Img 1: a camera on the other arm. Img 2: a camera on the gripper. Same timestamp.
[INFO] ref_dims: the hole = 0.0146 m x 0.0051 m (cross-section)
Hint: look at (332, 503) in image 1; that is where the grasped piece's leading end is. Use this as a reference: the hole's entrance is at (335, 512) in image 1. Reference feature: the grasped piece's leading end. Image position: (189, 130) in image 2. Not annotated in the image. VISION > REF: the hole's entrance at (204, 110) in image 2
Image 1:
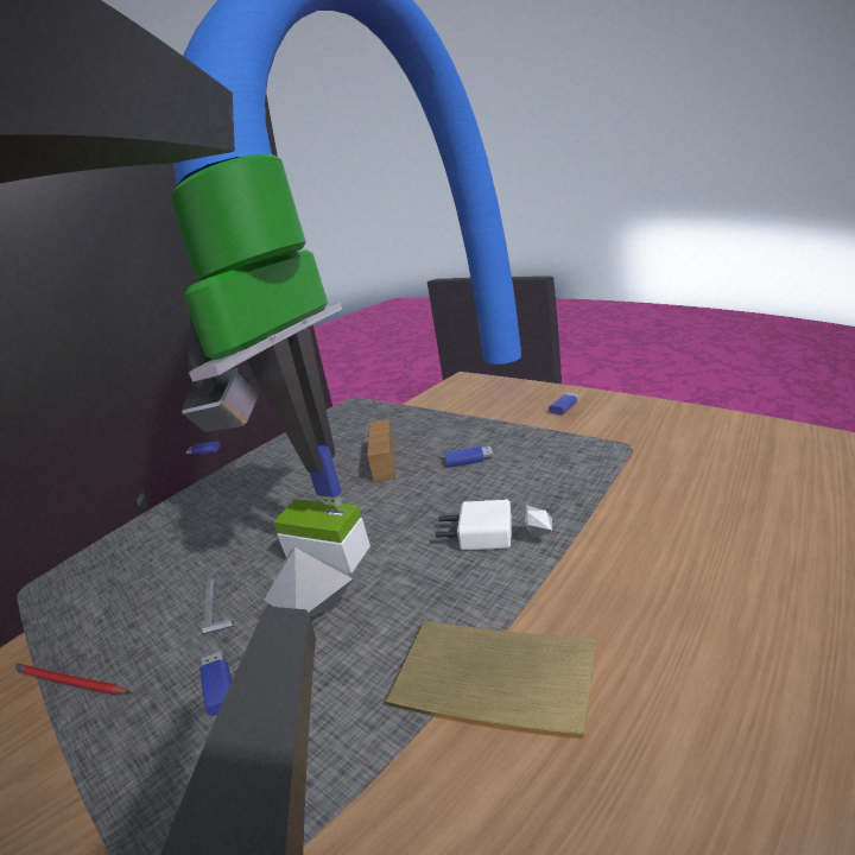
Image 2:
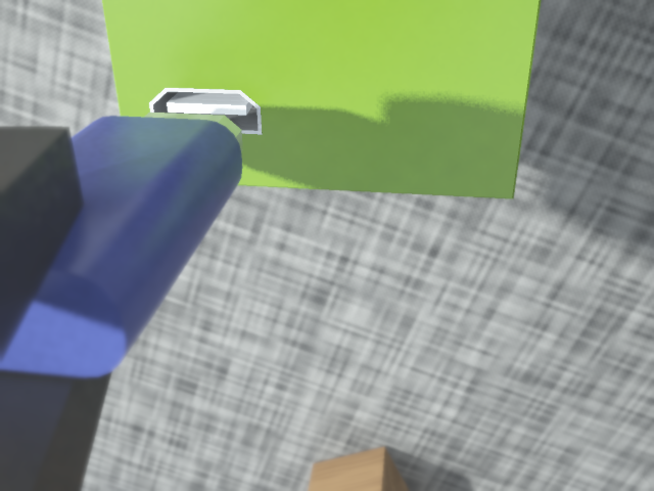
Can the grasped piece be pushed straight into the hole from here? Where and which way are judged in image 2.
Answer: Yes. It's lined up and straight, so slide it straight in.
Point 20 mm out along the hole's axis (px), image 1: (327, 488)
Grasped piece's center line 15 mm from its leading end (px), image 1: (326, 485)
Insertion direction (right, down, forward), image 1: [0.16, 0.89, 0.42]
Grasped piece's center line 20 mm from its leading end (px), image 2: (128, 192)
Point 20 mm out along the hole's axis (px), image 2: (155, 168)
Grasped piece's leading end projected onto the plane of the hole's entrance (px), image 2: (205, 110)
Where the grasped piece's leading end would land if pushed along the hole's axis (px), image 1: (335, 512)
